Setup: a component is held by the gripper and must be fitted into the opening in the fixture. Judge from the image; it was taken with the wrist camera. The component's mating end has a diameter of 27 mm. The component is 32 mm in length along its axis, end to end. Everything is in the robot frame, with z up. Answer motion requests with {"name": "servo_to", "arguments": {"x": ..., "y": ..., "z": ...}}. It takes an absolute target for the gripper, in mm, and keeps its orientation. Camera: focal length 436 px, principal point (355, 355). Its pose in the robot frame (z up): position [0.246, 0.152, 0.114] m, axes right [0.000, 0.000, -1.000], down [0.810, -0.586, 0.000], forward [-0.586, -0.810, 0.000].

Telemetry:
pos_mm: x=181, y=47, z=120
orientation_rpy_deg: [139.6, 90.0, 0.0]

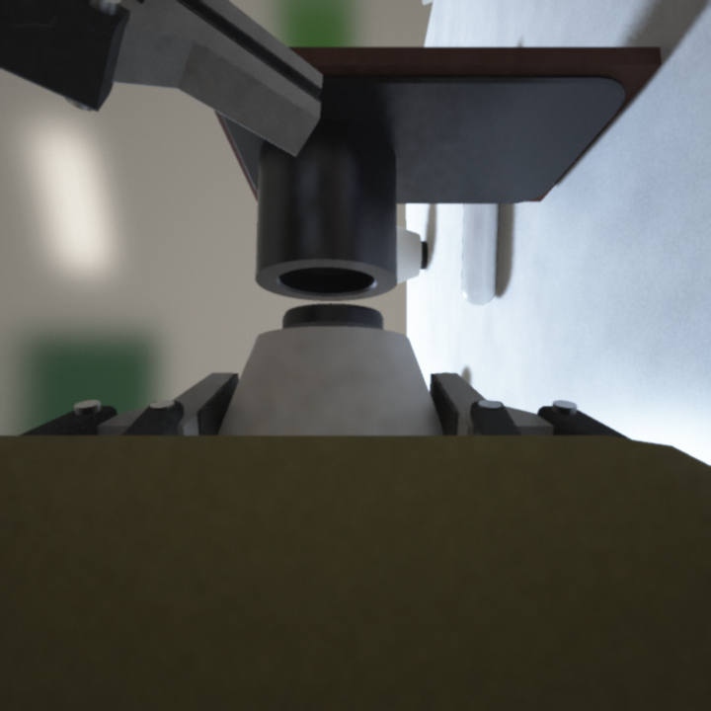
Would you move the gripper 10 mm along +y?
{"name": "servo_to", "arguments": {"x": 181, "y": 57, "z": 120}}
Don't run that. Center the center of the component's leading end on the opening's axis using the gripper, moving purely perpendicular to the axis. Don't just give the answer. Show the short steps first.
Now at x=181, y=47, z=120
Move by x=-4, y=-8, z=2
x: 181 - 4 = 177
y: 47 - 8 = 39
z: 120 + 2 = 122
=> {"name": "servo_to", "arguments": {"x": 177, "y": 39, "z": 122}}
